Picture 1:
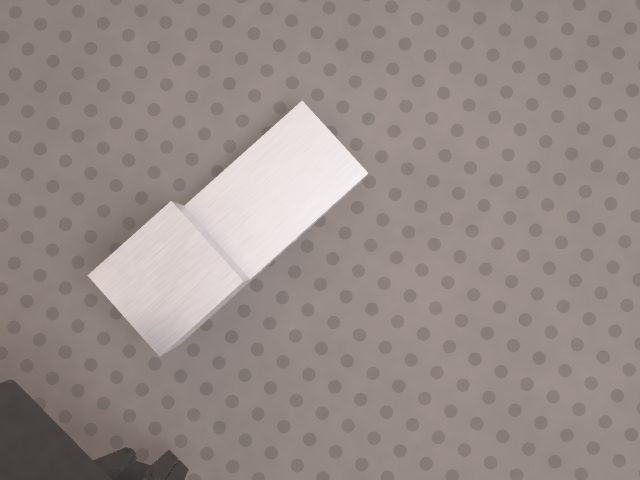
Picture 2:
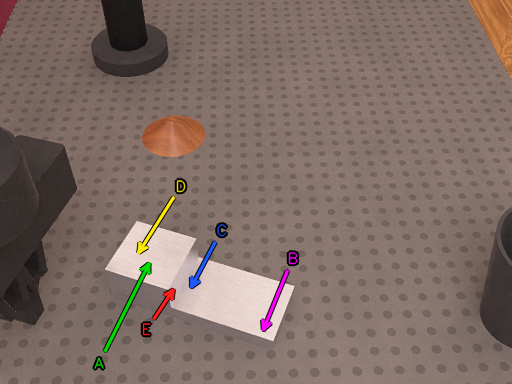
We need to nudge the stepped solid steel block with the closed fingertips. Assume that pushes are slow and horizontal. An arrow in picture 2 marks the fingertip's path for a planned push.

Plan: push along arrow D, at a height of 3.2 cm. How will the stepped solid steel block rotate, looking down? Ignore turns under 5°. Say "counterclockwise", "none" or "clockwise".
counterclockwise
